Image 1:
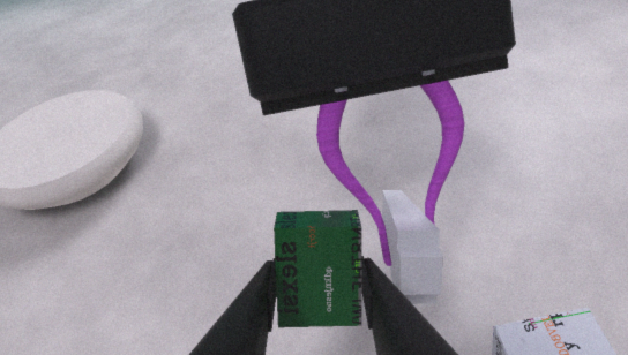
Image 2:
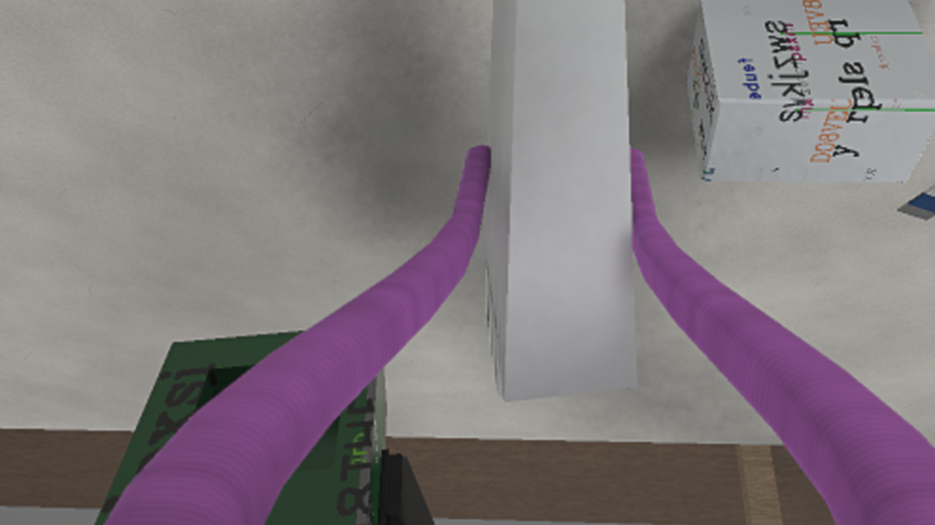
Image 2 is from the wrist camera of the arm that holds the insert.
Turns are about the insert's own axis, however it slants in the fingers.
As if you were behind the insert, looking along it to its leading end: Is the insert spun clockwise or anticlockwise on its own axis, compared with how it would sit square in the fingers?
anticlockwise
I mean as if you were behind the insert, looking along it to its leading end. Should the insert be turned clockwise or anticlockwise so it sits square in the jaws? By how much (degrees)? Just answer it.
clockwise, 10 degrees
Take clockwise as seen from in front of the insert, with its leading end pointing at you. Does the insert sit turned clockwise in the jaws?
yes
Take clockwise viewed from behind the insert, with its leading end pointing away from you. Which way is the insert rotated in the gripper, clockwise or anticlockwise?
anticlockwise
